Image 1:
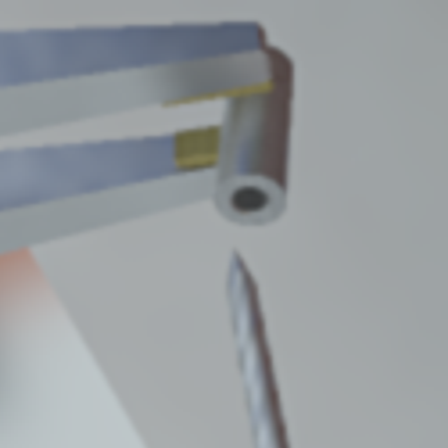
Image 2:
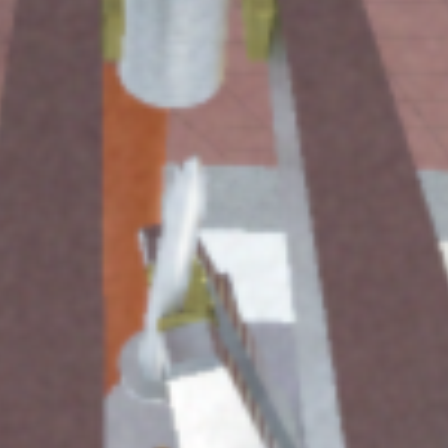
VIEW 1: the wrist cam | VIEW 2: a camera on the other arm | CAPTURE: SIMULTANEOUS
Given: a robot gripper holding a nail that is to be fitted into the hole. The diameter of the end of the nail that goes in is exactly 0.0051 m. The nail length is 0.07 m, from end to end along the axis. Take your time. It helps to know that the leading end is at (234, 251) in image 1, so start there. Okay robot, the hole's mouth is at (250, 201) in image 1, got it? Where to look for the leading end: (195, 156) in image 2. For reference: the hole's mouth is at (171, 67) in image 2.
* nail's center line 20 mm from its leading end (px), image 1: (253, 351)
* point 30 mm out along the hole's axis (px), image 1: (238, 342)
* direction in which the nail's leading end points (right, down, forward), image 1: [-0.15, -0.81, 0.57]
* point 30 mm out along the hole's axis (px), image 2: (163, 229)
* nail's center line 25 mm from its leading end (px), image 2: (177, 245)
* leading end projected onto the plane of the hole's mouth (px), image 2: (200, 75)
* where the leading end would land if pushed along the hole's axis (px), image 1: (239, 187)
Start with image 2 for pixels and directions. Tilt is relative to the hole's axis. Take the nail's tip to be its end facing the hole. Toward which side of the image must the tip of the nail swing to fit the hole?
Left
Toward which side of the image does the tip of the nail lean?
Right
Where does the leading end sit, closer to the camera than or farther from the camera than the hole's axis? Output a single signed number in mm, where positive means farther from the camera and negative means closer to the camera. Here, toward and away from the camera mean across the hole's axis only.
-0.9
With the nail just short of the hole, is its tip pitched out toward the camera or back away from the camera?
Out toward the camera
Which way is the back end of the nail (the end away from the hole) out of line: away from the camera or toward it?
Away from the camera
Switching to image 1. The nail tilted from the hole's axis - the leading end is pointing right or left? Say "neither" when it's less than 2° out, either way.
left
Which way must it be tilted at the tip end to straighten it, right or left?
right
